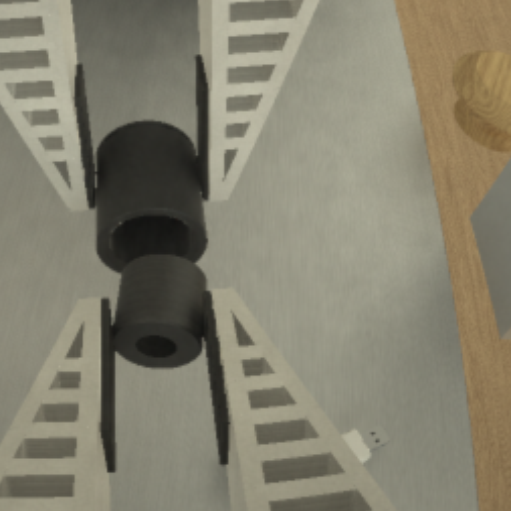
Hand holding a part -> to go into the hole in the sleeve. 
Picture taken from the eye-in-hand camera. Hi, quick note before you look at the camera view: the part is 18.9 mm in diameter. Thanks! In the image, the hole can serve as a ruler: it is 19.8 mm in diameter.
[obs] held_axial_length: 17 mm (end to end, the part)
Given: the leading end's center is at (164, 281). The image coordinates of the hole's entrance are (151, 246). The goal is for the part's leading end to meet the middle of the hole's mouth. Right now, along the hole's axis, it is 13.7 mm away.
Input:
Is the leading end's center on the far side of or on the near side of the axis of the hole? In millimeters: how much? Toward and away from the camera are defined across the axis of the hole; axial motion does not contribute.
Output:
4 mm to the near side
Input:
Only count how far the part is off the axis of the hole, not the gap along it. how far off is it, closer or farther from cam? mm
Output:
closer, 4 mm
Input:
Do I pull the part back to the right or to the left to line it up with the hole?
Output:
left
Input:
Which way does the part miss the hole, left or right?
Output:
right
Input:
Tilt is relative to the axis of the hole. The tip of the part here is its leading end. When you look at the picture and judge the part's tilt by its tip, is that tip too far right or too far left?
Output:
The tip is too far right.
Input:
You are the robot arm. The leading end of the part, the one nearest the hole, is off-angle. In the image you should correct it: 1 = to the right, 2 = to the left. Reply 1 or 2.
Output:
2
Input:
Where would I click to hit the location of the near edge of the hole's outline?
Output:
(149, 219)
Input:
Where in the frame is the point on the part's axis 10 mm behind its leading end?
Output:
(159, 318)
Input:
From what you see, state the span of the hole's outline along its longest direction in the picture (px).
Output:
84
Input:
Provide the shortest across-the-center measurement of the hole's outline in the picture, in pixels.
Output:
52
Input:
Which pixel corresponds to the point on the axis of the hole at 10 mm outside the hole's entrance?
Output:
(154, 280)
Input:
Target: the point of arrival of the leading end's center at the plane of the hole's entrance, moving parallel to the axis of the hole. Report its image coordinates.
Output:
(160, 234)
